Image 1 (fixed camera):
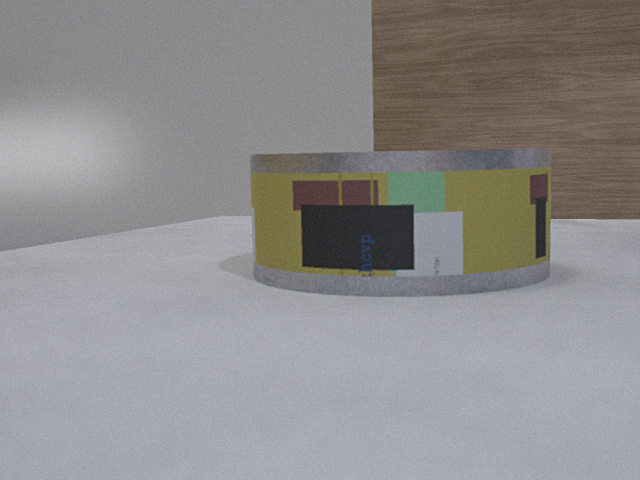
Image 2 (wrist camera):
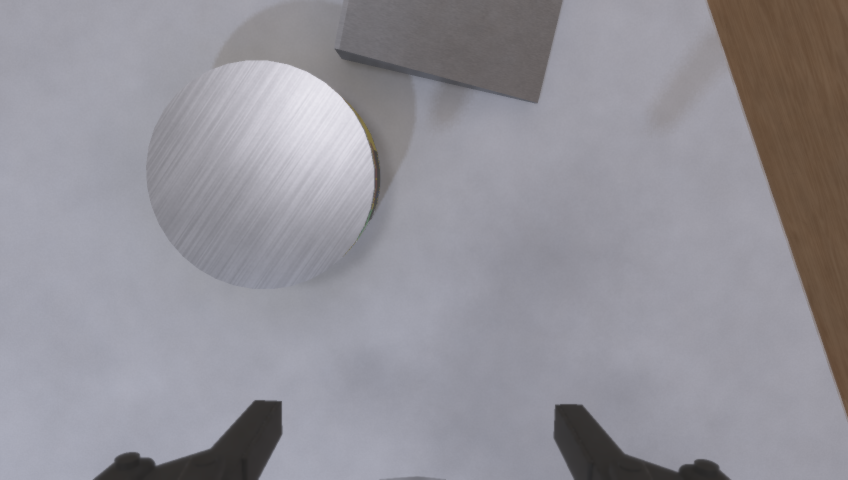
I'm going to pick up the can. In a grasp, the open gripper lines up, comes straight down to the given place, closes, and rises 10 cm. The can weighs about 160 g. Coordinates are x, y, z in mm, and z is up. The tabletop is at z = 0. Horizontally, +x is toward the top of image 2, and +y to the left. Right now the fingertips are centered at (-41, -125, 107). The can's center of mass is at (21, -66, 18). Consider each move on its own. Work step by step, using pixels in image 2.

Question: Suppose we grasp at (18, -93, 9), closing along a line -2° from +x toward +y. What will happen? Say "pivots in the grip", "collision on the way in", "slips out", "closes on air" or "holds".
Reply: Open fingertips: (340, 267) and (343, 96)
Their height above the table: 9 mm
Way in: a finger hits the can at (330, 87).
Answer: collision on the way in

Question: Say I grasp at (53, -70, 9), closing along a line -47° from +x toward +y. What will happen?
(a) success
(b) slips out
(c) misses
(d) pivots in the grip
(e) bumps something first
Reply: Open fingertips: (224, 157) and (348, 37)
Their height above the table: 9 mm
Way in: a finger hits the can at (208, 166).
Answer: e
